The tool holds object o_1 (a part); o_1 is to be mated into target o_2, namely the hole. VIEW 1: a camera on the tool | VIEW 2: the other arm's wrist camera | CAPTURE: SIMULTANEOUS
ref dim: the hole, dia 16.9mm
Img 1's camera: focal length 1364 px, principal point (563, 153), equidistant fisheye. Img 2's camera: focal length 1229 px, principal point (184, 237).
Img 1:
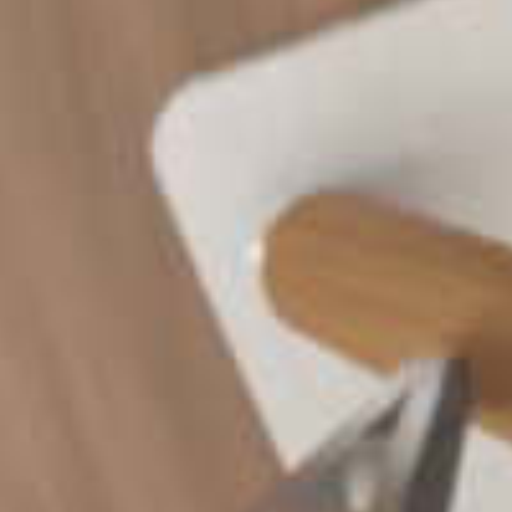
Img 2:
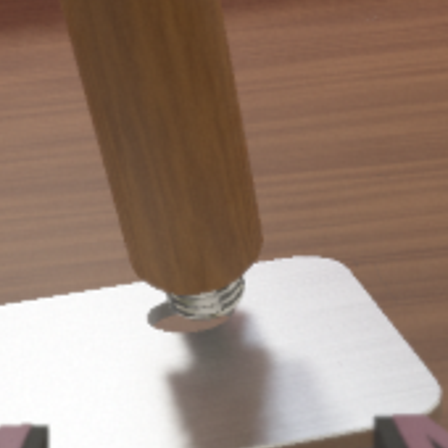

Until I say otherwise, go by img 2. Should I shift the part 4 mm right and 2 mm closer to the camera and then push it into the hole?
No. That move goes the wrong way. Swing the part's tail end 4° right and 26° farther from the camera, pivoting on its tip. Shift the part 4 mm left and 2 mm closer to the camera. Then guide it straight in.
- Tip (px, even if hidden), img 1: (293, 246)
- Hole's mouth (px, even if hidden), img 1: (312, 258)
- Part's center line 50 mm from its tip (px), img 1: (451, 316)
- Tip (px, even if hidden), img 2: (205, 290)
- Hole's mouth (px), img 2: (189, 313)
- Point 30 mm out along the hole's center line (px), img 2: (171, 164)
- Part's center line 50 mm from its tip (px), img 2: (161, 94)
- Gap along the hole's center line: 3 mm
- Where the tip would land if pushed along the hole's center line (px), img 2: (207, 306)
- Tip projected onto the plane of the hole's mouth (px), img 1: (293, 241)
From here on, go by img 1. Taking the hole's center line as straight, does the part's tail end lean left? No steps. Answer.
No
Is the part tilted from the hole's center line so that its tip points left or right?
Left
